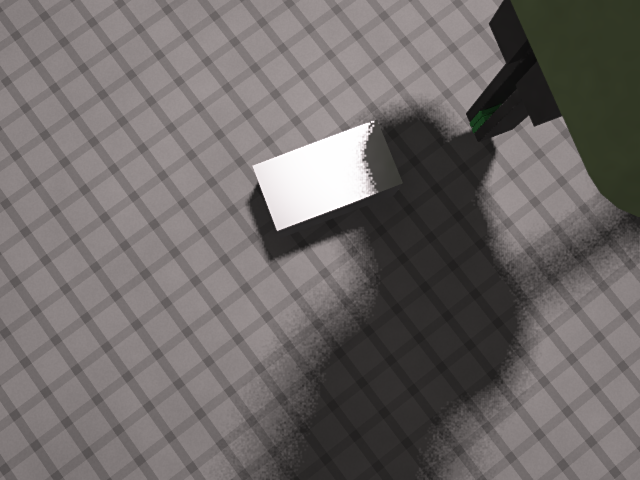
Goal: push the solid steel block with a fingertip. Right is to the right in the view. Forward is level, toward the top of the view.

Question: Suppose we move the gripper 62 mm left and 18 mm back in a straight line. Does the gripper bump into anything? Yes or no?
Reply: Yes
